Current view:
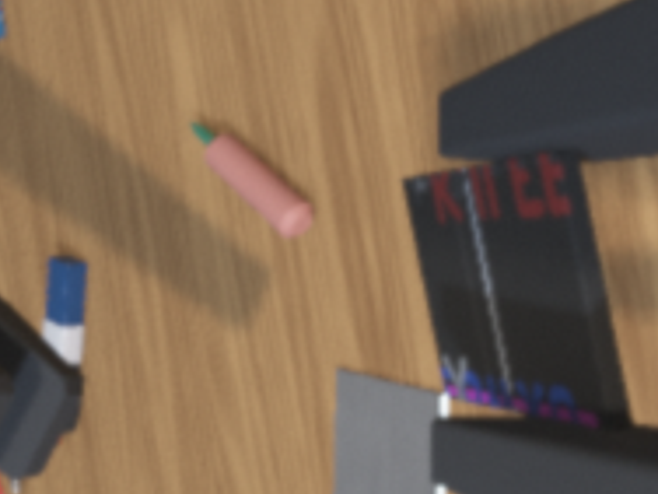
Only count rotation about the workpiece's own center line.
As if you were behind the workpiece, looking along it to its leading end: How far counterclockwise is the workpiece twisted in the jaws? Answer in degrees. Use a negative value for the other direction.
13
